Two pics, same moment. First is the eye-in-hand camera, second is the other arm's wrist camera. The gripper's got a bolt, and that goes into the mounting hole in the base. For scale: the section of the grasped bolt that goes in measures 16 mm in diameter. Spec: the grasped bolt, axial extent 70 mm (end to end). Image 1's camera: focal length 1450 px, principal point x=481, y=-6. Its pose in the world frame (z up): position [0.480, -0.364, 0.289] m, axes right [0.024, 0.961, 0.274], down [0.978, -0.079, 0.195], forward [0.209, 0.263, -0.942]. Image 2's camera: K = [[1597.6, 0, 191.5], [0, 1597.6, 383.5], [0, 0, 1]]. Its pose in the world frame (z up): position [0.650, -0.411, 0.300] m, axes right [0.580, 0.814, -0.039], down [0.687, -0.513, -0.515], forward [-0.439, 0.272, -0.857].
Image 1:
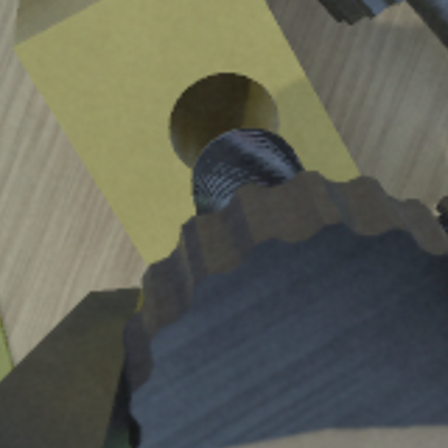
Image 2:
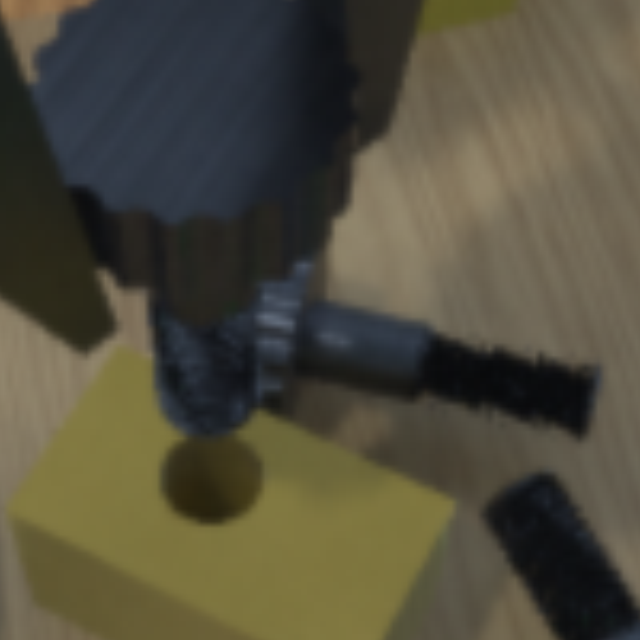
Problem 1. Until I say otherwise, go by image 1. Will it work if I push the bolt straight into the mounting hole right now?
Yes. It's lined up and straight, so push it straight in.
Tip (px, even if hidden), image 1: x=245, y=178
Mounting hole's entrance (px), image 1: x=224, y=126
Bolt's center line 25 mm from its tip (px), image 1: x=270, y=243
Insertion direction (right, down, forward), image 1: [-0.27, -0.20, 0.94]
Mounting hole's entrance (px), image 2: x=211, y=476
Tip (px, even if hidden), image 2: x=208, y=395
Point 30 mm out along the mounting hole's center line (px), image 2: x=206, y=383
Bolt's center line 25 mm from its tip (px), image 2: x=203, y=304
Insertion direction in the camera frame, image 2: [0.04, 0.51, 0.86]
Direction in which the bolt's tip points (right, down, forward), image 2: [0.03, 0.51, 0.86]
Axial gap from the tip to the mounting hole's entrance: 0.026 m
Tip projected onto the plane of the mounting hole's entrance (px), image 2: x=213, y=476
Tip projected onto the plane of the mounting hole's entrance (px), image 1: x=225, y=126
